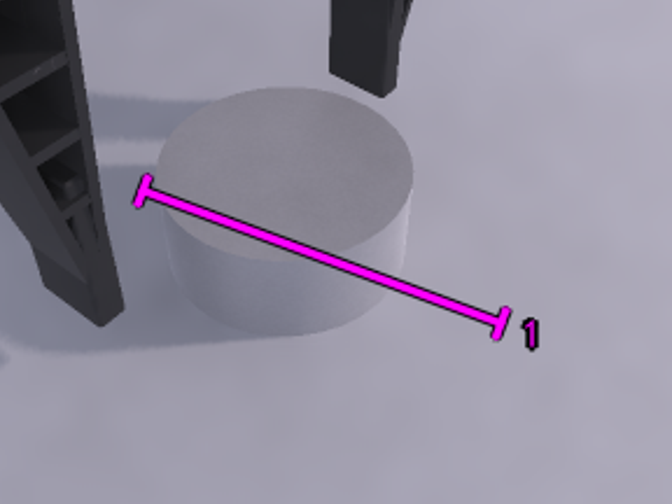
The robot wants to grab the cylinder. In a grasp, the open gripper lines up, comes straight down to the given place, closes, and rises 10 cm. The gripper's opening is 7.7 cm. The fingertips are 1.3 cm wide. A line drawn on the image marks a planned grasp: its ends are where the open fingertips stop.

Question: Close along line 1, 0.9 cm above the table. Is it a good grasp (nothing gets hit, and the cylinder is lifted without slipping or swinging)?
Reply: Yes
